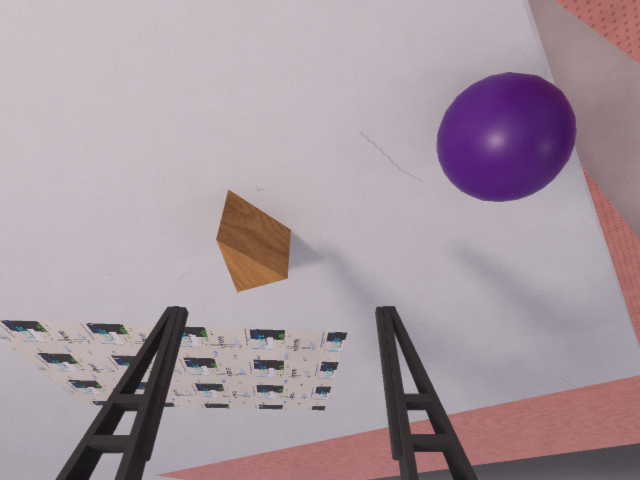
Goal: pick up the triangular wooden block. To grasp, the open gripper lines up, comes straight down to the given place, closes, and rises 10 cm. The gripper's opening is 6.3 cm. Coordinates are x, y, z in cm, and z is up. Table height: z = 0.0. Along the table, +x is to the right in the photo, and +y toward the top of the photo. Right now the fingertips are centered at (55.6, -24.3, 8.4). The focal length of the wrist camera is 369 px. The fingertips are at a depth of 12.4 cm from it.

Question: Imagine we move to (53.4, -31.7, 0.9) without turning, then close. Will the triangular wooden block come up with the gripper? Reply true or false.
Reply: false

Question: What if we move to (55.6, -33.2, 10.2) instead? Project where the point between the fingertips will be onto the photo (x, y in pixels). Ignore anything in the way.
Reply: (293, 437)

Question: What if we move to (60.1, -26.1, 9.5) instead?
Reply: (411, 364)

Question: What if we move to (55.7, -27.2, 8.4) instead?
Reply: (289, 348)

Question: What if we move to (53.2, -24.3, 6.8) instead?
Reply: (218, 270)
